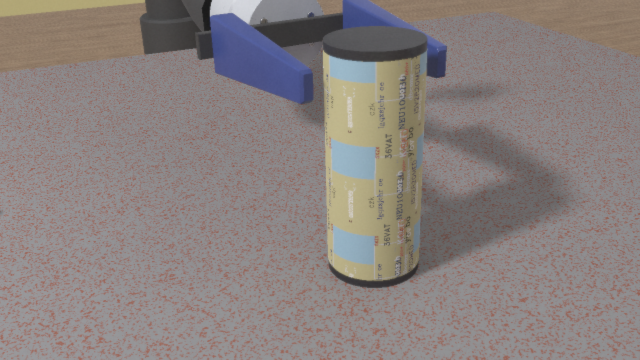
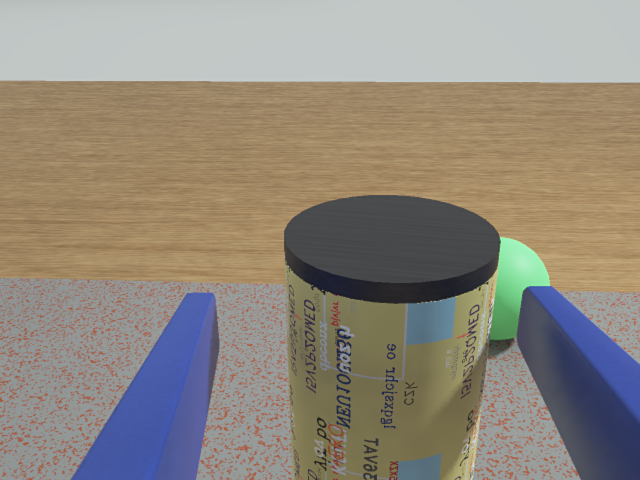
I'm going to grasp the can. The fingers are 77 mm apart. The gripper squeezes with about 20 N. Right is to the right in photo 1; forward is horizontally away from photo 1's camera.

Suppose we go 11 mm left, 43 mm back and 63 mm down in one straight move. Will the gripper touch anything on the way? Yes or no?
Yes
